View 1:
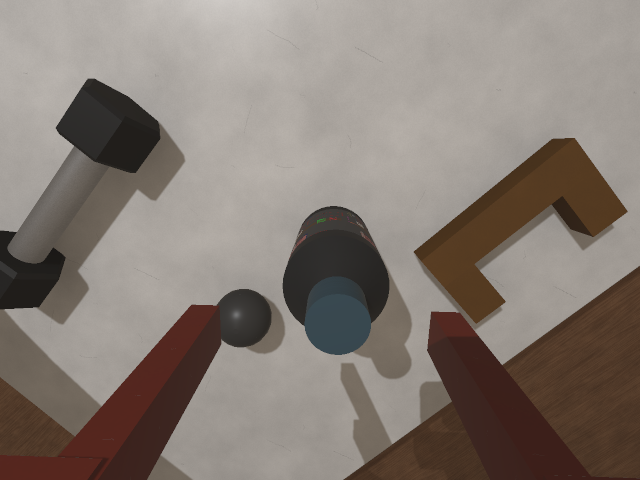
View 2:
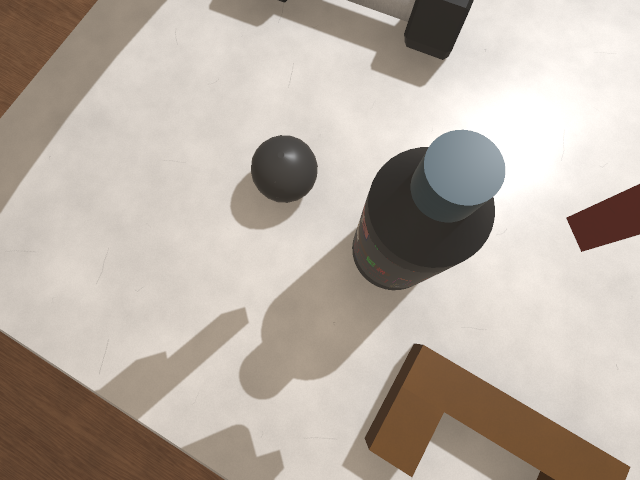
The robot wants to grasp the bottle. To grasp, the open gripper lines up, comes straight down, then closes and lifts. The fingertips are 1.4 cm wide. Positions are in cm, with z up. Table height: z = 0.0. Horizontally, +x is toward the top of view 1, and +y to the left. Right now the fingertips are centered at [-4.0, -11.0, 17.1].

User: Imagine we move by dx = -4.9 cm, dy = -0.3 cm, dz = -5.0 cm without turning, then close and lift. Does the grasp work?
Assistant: No

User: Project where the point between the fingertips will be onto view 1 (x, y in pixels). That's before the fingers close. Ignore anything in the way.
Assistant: [331, 370]
